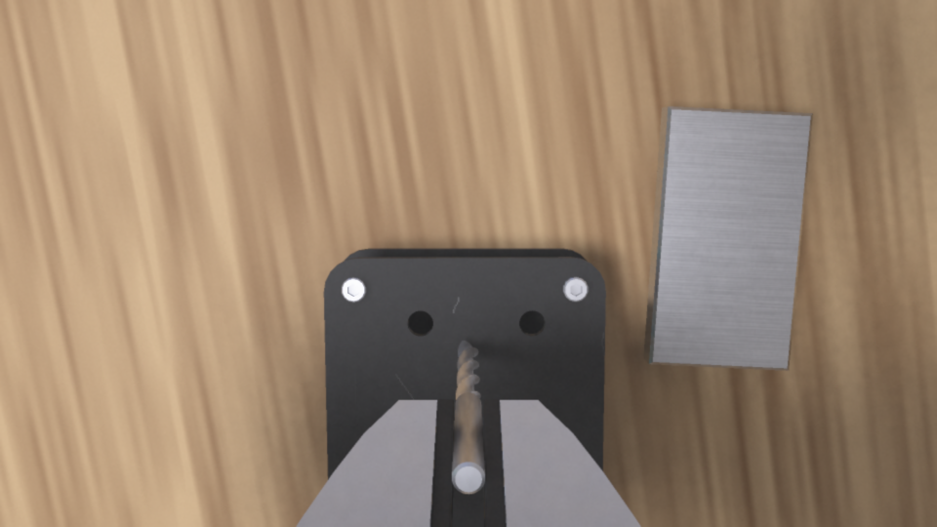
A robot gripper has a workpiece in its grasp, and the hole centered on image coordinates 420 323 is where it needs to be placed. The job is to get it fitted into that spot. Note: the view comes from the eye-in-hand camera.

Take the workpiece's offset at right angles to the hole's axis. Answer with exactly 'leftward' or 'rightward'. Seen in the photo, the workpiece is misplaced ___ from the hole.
rightward

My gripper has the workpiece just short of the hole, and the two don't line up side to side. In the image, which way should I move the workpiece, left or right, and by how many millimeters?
Left, 8.6 mm

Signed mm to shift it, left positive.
8.6 mm

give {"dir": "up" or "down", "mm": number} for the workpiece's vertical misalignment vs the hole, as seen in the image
{"dir": "down", "mm": 4.1}

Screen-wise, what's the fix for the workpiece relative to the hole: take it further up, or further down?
Take it further up on the screen.

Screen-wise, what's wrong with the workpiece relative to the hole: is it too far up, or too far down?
It's too far down on the screen.
